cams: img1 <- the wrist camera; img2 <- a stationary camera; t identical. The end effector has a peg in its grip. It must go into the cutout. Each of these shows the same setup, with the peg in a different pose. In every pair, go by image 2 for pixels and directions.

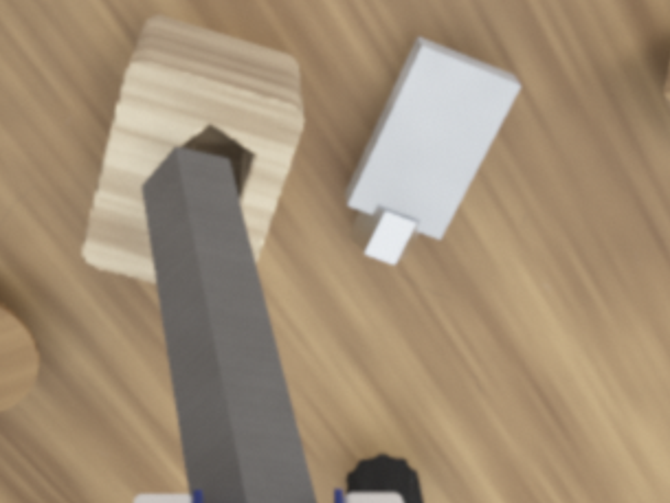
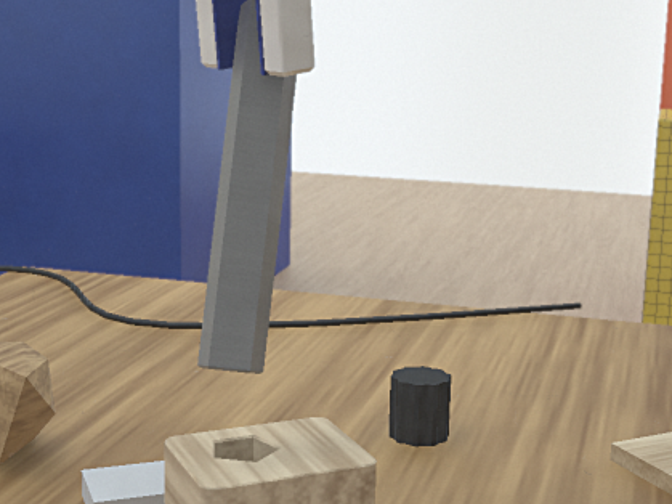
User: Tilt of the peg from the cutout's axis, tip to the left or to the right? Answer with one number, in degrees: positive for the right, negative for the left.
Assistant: -6.3
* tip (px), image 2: (229, 370)
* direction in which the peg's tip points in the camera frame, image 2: [-0.10, 0.99, -0.10]
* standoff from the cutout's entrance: 24.8 mm

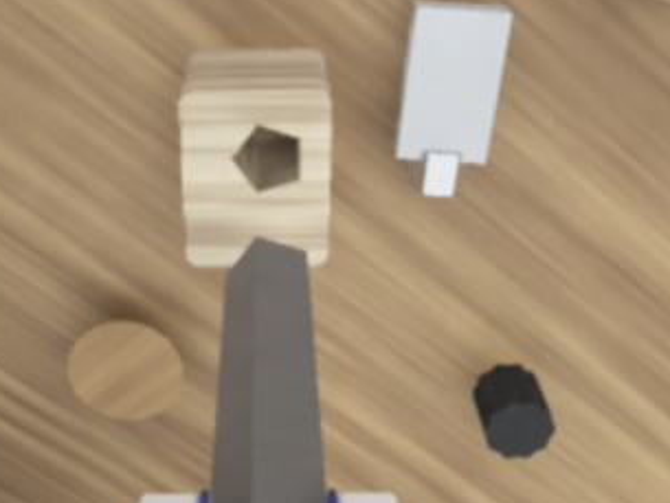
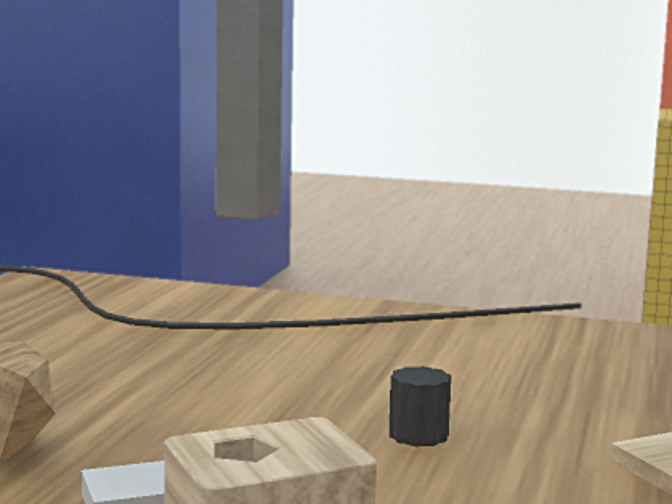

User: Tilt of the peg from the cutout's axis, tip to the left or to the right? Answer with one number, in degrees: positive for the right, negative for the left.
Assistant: 0.0
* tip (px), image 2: (244, 214)
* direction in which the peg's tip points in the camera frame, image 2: [-0.03, 0.98, 0.21]
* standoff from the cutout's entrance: 66.1 mm

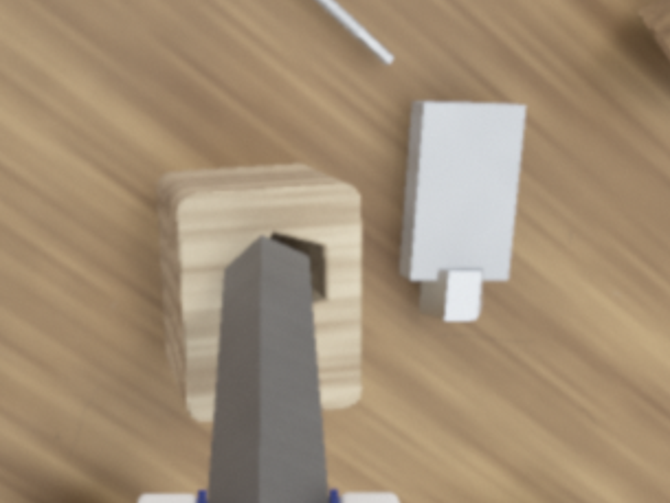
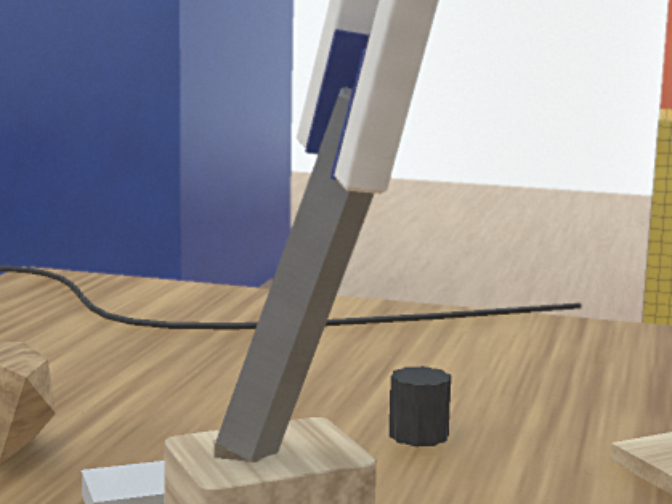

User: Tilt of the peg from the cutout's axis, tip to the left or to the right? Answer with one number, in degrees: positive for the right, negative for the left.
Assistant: -17.6
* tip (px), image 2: (244, 444)
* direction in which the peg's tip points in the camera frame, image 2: [-0.34, 0.90, 0.28]
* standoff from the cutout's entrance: 3.2 mm
